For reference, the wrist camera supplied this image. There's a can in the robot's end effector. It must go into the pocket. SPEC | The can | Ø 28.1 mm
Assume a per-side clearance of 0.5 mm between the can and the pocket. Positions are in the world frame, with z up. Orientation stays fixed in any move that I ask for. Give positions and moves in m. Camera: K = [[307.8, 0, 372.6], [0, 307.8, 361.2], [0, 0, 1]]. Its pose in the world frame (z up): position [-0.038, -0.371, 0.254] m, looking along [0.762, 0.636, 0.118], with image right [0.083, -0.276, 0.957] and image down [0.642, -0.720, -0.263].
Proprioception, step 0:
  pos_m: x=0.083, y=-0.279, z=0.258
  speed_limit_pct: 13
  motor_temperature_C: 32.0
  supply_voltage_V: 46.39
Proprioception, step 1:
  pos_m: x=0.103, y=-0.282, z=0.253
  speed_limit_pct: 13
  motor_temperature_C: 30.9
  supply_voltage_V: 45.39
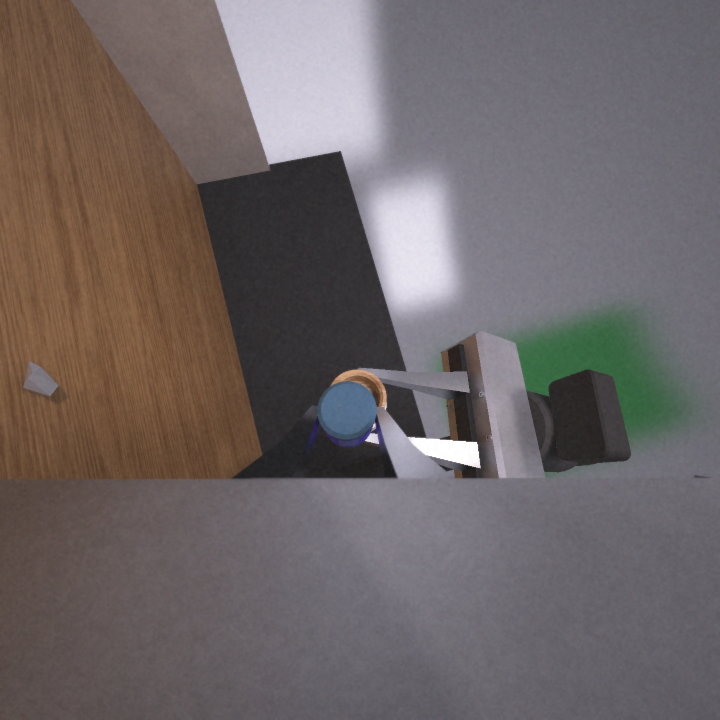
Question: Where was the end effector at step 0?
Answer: x=0.083, y=-0.279, z=0.258

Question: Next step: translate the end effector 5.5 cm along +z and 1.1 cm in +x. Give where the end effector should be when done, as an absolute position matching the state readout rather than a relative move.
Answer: x=0.114, y=-0.282, z=0.308
